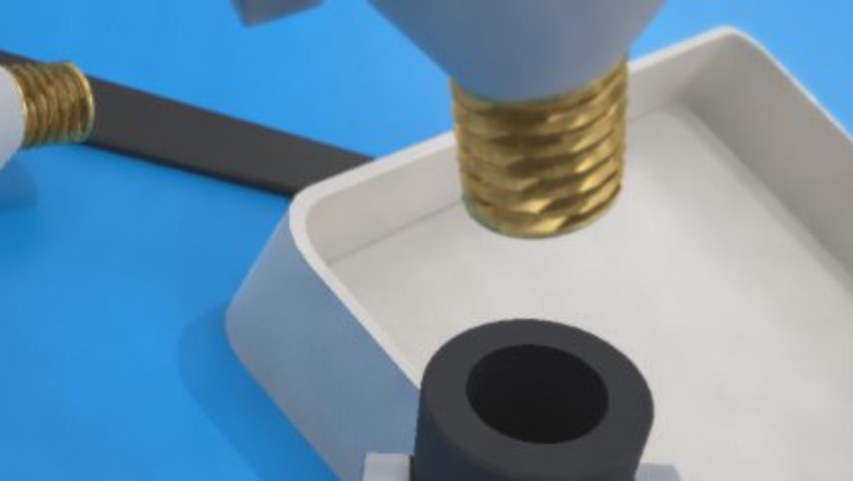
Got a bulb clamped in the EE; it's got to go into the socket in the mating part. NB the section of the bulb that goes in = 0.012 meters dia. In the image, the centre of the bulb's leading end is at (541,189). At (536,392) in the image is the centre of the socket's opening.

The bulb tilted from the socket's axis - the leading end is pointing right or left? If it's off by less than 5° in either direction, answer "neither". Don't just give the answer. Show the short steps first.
Leading end at (541,189)
10 mm back along its center line: (536,70)
If it were straight, that would be at (566,61)
The difference has a component of 26.9 px left
At about 15.09 px/mm, that's 26.9 / 15.09 = 1.8 mm
Its rear end leans asin(1.8 / 10) = 10° that way, so its leading end points right
=> right
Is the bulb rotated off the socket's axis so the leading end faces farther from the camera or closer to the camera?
farther
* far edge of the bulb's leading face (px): (551,140)
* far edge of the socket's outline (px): (545,345)
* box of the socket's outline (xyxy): [465, 344, 608, 444]
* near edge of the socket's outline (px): (527,442)
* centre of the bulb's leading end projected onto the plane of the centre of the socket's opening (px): (505,383)
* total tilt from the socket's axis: 12°
